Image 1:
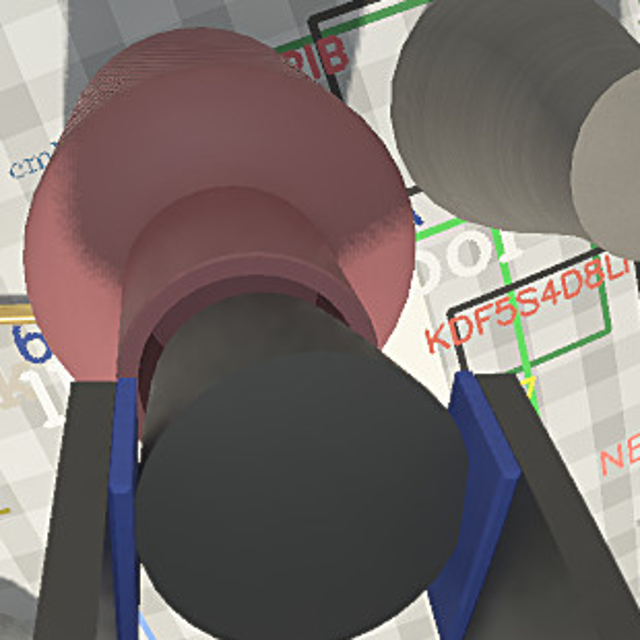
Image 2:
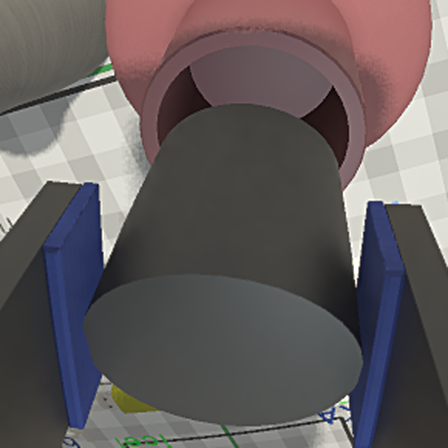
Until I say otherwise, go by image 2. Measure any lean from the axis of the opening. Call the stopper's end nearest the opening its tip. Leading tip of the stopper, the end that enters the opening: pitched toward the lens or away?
Toward the lens
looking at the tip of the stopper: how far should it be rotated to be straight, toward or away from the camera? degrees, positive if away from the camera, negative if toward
+9°
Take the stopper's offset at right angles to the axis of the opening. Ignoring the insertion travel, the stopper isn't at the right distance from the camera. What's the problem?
It's too far from the camera.
